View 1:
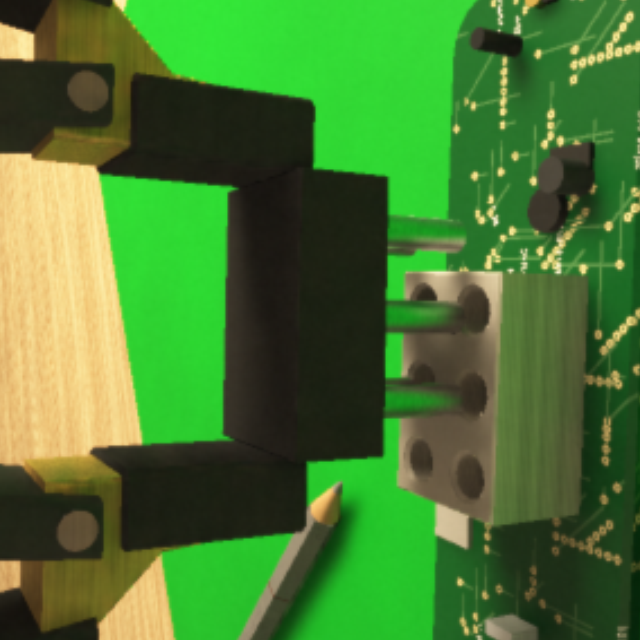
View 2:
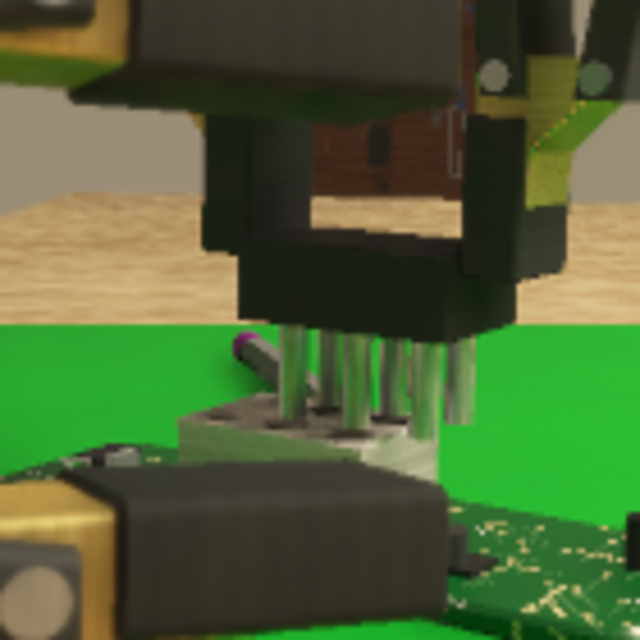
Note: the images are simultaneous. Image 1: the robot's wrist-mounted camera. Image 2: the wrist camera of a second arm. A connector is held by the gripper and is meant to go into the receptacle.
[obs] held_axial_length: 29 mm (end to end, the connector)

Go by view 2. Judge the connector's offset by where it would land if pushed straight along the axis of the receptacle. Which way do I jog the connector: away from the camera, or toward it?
away
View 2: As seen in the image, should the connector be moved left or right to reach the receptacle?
Left
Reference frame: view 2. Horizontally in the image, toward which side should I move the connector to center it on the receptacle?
The left.
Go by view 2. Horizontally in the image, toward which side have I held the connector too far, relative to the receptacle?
The right.
